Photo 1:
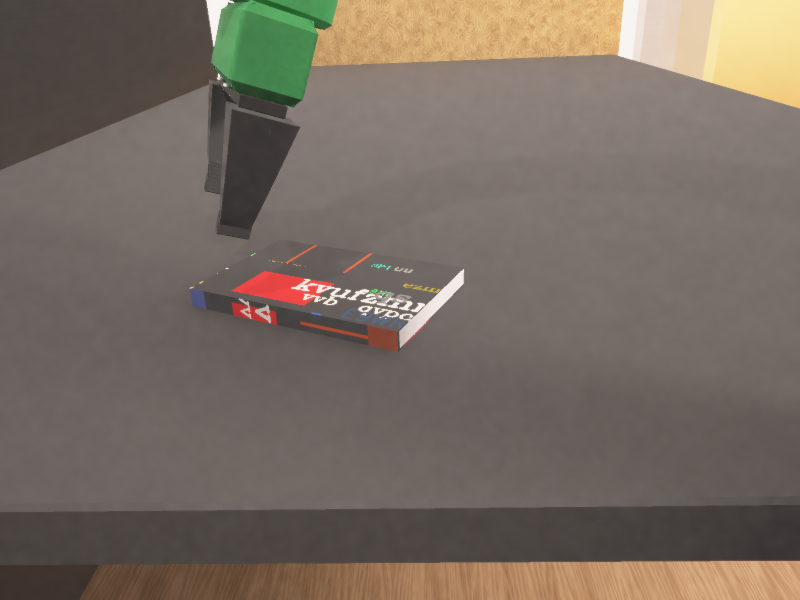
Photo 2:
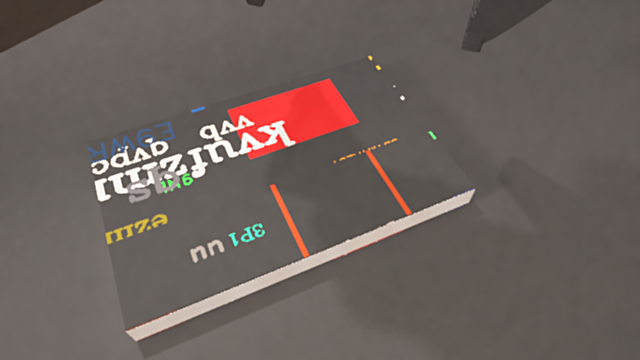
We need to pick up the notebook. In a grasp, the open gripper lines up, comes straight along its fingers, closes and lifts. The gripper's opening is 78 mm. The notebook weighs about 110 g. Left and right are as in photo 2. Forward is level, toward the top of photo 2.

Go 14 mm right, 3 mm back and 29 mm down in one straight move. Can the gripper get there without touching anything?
Yes.
